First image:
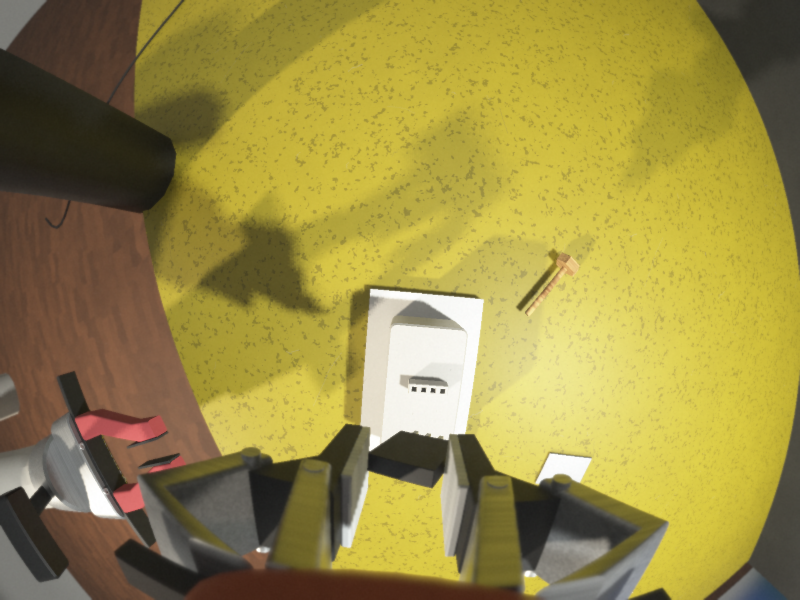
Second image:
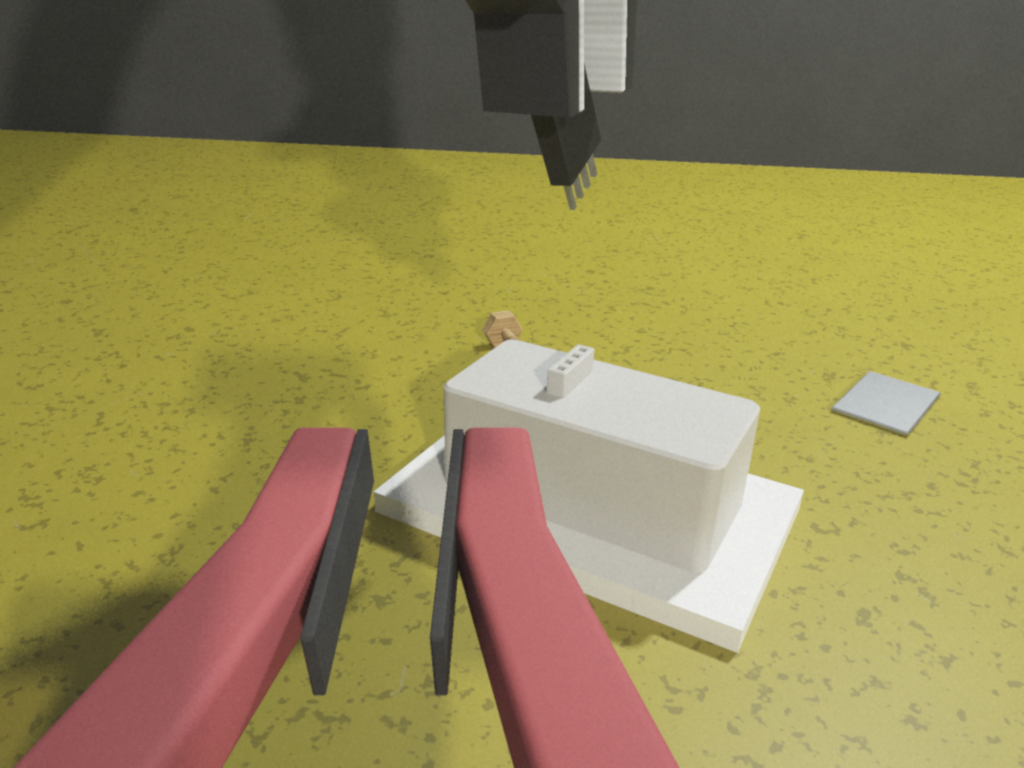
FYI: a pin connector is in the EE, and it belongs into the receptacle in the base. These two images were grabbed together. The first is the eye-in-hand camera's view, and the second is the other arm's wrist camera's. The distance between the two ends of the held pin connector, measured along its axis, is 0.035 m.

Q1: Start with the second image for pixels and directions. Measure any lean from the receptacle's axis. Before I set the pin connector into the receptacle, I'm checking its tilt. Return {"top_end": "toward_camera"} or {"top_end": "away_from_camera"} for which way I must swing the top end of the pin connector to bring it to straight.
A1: {"top_end": "away_from_camera"}
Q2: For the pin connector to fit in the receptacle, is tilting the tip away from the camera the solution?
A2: No
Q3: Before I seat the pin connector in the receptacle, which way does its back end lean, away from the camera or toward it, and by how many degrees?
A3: Toward the camera, by 19 degrees.
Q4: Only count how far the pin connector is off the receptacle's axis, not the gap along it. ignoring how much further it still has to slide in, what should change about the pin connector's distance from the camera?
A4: make it farther
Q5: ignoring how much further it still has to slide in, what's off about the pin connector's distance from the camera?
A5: it's too close
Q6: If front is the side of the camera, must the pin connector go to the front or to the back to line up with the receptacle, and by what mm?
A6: To the back, 1 mm.
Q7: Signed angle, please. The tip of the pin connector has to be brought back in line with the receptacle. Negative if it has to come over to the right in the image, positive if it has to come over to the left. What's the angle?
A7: 15°
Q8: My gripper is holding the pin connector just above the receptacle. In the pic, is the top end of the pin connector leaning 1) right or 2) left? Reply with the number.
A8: 2
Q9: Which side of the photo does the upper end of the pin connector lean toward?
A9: The left.
